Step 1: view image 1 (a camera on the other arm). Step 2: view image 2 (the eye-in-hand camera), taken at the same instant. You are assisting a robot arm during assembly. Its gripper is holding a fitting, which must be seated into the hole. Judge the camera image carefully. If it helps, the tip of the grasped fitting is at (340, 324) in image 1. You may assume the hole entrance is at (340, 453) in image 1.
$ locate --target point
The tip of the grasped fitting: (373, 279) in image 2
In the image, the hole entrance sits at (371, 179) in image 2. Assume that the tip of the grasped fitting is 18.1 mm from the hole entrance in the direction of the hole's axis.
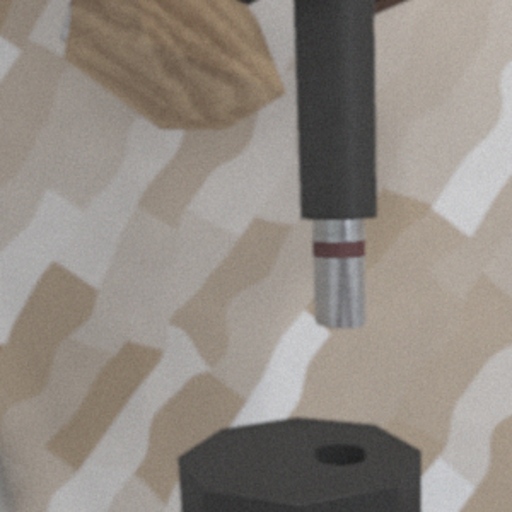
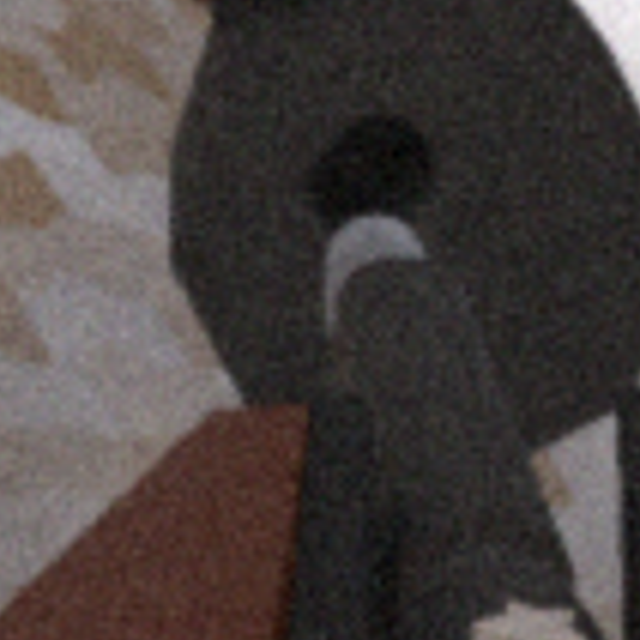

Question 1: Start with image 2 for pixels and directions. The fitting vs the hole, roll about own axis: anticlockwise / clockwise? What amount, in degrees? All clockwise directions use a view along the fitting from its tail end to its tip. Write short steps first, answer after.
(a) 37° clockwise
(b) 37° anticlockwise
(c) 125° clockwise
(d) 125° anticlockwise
Across its tip, its midline runs from (324, 276) to (422, 281)
Matched to the hole, that would run from (335, 248) to (410, 309)
So it's rolled about 37° anticlockwise
=> b
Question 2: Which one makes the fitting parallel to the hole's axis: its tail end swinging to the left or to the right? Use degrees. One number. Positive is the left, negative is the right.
+1
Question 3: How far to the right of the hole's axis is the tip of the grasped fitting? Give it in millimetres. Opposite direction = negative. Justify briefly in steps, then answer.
Tip at (373, 279), hole at (371, 179)
Gap along the axis ≈ 18.1 mm
Pushed straight in, it lands at (351, 190)
Its miss has a component of 22.3 px to the left
Scale that way ≈ 15.48 px/mm
Offset = 22.3 / 15.48 = 1.4 mm
=> -1.4
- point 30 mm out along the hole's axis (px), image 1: (334, 237)
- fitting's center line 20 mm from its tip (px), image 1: (336, 174)
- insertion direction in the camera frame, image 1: [0.05, 0.98, 0.19]
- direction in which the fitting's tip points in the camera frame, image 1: [0.05, 0.98, 0.20]
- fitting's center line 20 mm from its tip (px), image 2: (408, 400)
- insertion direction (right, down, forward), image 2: [-0.07, -0.09, 0.99]
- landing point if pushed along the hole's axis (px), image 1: (343, 449)
